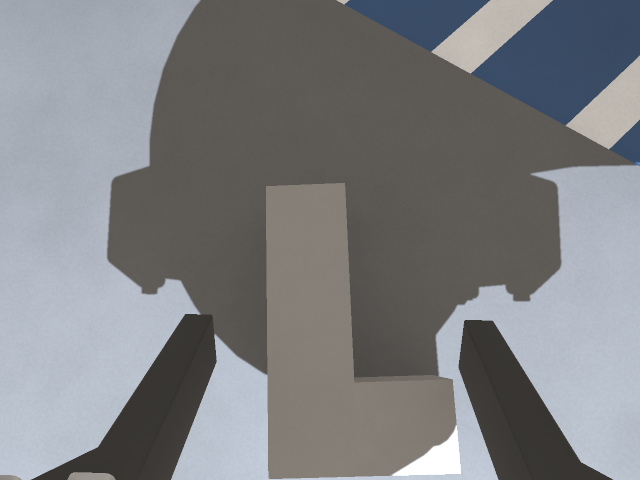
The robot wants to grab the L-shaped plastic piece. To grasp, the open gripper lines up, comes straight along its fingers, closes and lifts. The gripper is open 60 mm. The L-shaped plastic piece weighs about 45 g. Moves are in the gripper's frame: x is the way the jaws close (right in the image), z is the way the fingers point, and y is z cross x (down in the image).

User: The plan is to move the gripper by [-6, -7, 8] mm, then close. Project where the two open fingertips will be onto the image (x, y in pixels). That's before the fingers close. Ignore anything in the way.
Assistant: [195, 299] and [431, 304]

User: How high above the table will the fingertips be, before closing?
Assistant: 23 mm

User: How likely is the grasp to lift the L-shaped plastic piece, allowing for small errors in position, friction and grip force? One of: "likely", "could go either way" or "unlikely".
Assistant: likely
